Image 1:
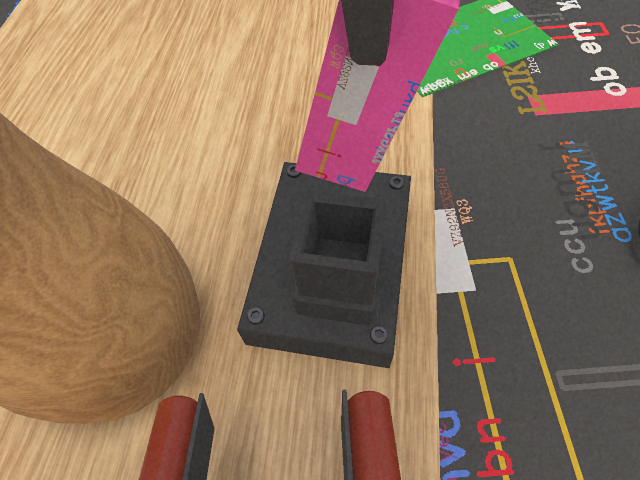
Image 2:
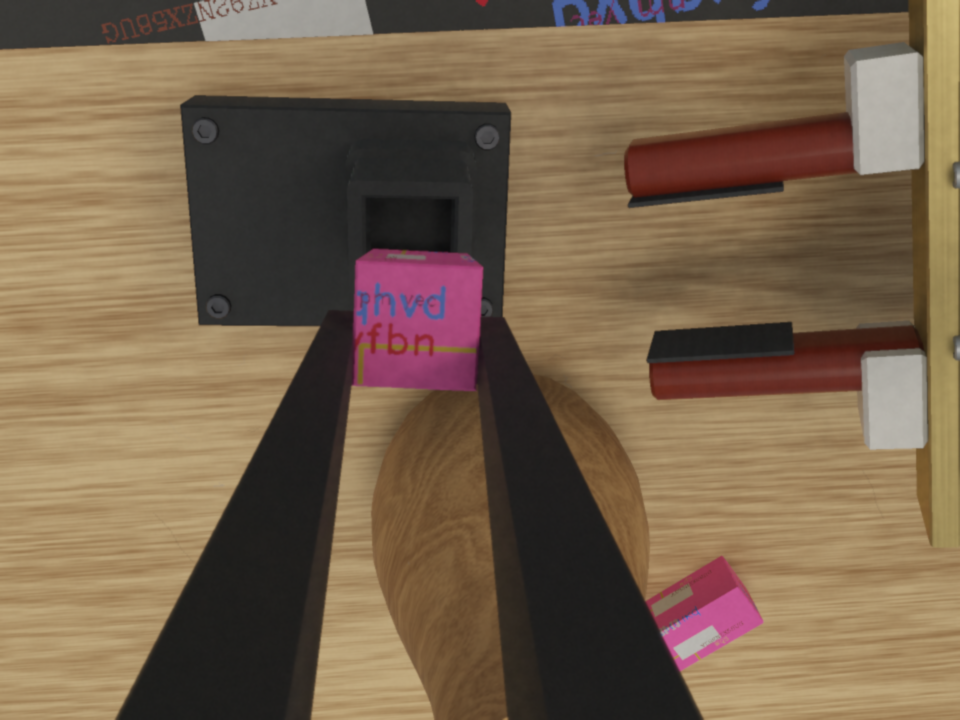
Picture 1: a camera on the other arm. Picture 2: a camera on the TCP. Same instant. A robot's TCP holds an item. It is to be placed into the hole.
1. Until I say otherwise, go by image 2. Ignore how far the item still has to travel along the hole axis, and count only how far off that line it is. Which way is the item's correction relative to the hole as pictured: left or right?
Left
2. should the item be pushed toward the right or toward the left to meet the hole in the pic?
toward the left
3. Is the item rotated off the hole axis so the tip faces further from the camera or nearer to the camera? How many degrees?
Further, 14 degrees
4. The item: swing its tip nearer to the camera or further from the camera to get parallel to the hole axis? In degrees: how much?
Nearer, 14 degrees
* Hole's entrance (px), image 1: (339, 229)
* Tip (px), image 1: (336, 154)
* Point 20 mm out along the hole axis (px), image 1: (339, 186)
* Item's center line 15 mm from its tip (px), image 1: (354, 106)
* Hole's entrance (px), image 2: (410, 242)
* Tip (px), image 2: (418, 297)
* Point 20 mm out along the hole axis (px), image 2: (409, 272)
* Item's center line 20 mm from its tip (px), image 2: (417, 308)
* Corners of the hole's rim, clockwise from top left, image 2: (365, 198), (455, 199), (453, 285), (366, 284)
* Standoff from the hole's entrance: 33.8 mm
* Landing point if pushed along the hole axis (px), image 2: (418, 243)
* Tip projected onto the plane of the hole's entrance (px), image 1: (338, 234)
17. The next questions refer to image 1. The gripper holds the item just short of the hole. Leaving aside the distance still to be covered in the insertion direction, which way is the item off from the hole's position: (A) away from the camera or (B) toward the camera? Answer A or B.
B
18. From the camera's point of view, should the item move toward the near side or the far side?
Toward the far side.
